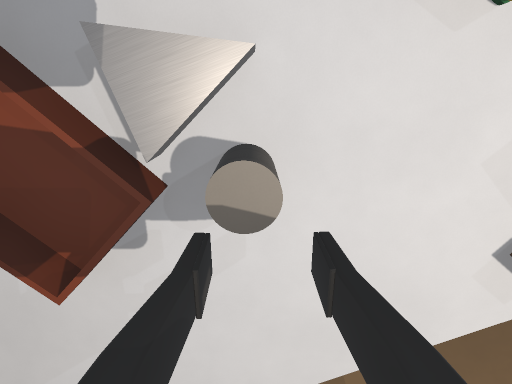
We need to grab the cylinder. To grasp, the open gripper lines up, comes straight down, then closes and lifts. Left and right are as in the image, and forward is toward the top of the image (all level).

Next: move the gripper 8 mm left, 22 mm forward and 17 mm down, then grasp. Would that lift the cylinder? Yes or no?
Yes

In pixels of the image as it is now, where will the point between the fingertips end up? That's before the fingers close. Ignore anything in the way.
(244, 194)
